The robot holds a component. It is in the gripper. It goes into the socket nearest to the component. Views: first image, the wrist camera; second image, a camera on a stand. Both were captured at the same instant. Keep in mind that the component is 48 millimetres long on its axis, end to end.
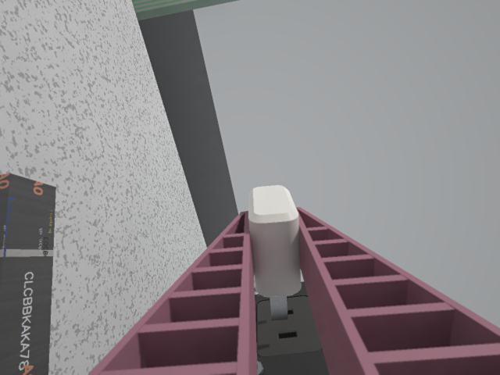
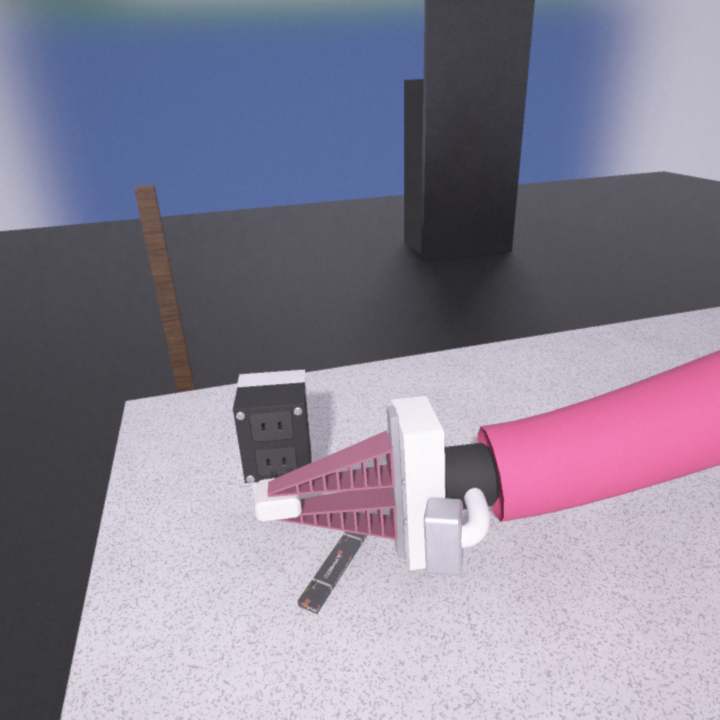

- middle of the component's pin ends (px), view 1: [278, 307]
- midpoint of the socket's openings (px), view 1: [285, 322]
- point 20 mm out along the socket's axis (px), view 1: [279, 284]
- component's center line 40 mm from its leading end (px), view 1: [271, 219]
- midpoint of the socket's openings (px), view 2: [276, 462]
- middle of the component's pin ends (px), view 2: [280, 472]
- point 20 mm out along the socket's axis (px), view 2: [275, 478]
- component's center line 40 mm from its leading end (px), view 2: [278, 504]
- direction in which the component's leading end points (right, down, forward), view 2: [-0.11, -0.38, 0.92]
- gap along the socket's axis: 11.0 mm
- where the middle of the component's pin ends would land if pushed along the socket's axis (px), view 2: [280, 464]
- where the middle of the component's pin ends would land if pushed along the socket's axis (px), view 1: [281, 328]
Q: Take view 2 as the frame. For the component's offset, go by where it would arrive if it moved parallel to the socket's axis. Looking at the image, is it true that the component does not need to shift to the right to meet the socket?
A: Yes
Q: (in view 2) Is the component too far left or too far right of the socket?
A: right
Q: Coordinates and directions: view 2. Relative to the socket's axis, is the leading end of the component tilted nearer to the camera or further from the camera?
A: further
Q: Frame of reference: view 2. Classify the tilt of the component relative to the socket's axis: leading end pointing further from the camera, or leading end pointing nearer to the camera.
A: further
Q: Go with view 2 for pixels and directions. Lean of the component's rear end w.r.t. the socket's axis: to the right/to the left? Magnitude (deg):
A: 0 degrees
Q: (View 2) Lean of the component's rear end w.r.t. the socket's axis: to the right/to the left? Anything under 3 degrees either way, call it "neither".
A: neither
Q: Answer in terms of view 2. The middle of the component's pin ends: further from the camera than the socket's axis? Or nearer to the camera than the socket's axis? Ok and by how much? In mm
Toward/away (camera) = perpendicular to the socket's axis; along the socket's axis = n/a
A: further, 1.6 mm
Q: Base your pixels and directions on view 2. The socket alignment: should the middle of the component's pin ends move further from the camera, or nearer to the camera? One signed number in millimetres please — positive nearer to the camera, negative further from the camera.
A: 1.6
